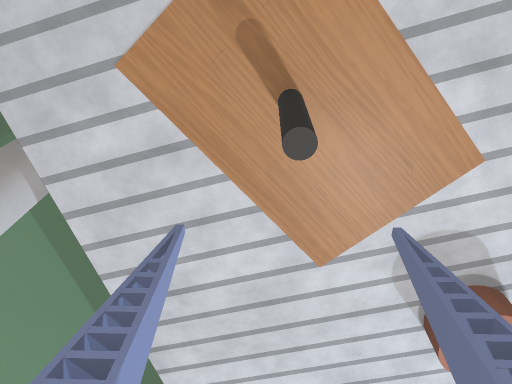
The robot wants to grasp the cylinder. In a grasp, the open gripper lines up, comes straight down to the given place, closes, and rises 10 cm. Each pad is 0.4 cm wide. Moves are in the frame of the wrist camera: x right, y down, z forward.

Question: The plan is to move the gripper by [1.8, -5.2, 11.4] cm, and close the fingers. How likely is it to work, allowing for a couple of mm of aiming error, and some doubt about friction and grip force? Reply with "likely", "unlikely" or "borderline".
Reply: borderline

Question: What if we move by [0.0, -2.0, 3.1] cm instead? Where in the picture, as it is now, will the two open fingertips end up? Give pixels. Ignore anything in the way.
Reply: [196, 185] and [370, 187]

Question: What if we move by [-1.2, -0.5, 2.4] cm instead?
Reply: [169, 213] and [350, 215]
